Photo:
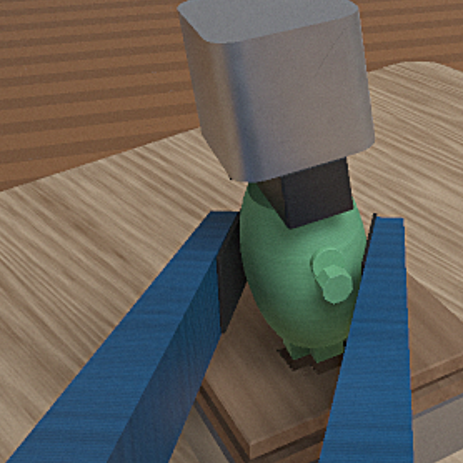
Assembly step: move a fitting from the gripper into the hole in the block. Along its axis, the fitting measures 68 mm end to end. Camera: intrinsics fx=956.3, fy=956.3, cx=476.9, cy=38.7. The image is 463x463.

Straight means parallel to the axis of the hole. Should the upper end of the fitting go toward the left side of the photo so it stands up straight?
No
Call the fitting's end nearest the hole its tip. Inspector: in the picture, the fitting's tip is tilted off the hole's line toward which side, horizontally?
Right
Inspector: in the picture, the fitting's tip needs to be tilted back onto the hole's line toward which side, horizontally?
Left
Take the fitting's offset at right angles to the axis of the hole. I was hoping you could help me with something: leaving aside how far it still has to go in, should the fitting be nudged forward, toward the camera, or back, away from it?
back
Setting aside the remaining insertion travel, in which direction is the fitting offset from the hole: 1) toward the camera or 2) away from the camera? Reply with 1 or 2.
1
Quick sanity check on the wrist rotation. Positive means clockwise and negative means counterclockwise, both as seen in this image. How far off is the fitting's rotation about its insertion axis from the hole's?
8°
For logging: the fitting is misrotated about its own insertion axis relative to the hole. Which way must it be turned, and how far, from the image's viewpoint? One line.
counterclockwise 8 degrees
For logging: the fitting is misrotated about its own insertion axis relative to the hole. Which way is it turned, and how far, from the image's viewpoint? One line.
clockwise 8 degrees
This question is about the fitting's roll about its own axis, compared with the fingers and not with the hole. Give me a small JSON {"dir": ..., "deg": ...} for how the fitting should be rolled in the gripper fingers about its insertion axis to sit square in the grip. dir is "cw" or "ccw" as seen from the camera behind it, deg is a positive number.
{"dir": "cw", "deg": 29}
